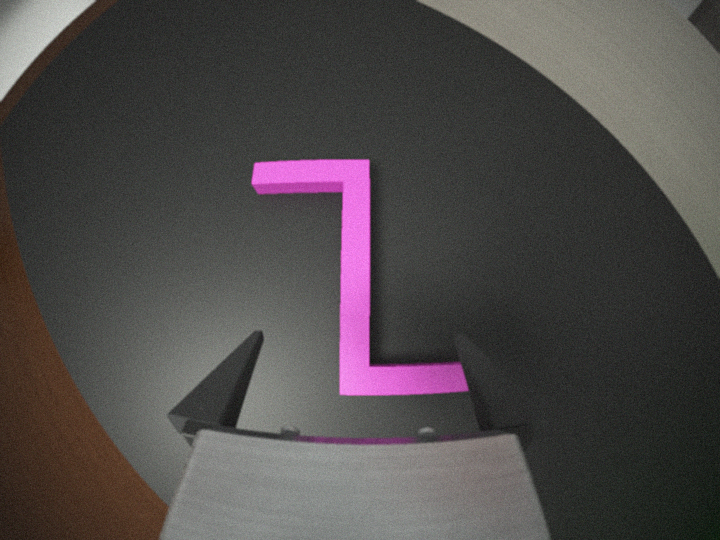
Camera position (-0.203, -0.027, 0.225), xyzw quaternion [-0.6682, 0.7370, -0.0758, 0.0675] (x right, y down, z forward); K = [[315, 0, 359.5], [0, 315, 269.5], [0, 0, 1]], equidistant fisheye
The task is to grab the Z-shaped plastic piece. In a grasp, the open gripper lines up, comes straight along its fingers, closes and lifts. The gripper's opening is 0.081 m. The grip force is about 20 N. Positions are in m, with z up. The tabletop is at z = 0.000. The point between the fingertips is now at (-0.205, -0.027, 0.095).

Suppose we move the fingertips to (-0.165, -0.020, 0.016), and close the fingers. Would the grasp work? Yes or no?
Yes

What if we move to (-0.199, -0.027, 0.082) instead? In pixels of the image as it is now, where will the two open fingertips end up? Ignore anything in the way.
(270, 321) and (445, 323)

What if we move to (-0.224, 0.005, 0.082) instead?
(213, 377) and (382, 387)

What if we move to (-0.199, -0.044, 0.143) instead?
(269, 307) and (550, 308)

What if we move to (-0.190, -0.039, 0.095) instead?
(287, 296) and (475, 298)
